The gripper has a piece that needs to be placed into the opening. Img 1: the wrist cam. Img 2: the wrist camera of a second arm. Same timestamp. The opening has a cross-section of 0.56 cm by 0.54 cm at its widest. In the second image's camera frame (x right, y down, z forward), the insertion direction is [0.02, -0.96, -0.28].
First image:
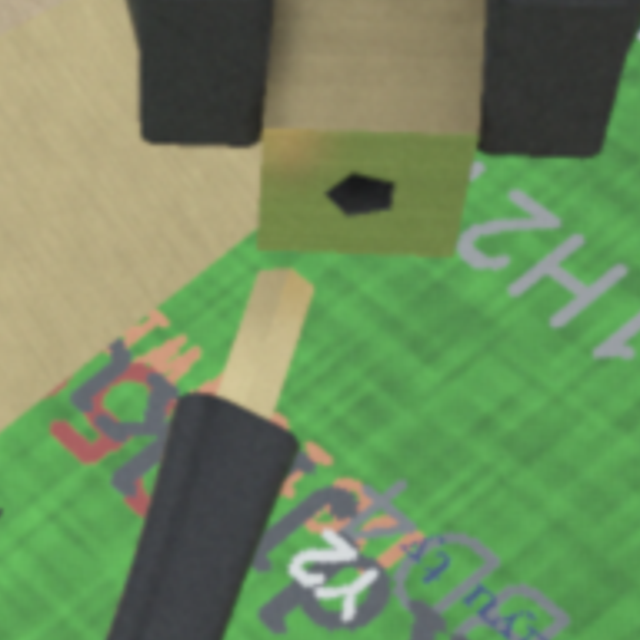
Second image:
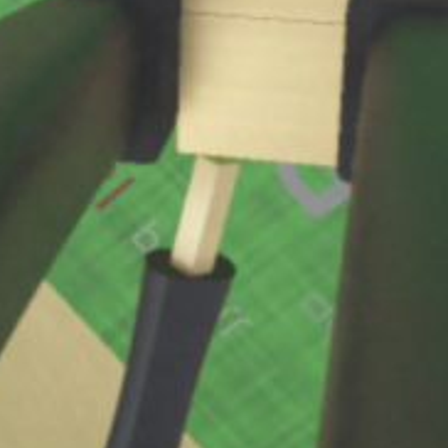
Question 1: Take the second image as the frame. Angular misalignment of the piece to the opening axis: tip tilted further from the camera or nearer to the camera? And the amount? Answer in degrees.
2 degrees nearer
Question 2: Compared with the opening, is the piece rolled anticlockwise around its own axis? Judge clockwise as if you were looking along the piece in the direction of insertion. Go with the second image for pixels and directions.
No
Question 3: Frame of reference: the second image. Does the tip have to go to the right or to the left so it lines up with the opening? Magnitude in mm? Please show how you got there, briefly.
Tip at [219, 155], opening at [266, 126]
Gap along the axis ≈ 6.0 mm
Pushed straight in, it lands at [220, 106]
Its miss has a component of 46.5 px to the left
Scale that way ≈ 9.15 px/mm
Offset = 46.5 / 9.15 = 5.1 mm
Answer: 5.1 mm right
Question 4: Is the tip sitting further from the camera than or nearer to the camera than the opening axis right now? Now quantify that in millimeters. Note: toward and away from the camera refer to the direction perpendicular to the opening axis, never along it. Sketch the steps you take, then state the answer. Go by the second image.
The second image: tip at [219, 155], opening at [266, 126]
The first image: tip at [285, 283], opening at [361, 195]
Let g be the gap along the axis, d the offset away from the second image's camera, and s the offset to the right in the second image
s ≈ -5.1 mm
In the second image it looks 3.5 mm out along the axis: 0.91 g - 0.41 d - 0.01 s = 3.5
In the first image it looks 7.3 mm out along the axis: 0.8 g + 0.6 d + 0.08 s = 7.3
Solving: g = 6.0 mm, d = 4.9 mm
Answer: 4.9 mm further
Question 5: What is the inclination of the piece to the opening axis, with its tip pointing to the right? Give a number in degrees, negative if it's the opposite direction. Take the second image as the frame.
11
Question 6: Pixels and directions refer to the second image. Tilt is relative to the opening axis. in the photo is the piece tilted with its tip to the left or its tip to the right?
right
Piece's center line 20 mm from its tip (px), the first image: [217, 485]
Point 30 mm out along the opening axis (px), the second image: [255, 370]
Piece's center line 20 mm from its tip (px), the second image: [179, 305]
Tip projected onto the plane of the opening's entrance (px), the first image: [290, 224]
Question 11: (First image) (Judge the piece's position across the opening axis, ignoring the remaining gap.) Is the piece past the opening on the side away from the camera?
Yes
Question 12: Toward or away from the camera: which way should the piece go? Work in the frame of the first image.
Toward the camera
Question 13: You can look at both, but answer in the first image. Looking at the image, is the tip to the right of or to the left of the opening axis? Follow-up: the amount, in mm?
5.6 mm left
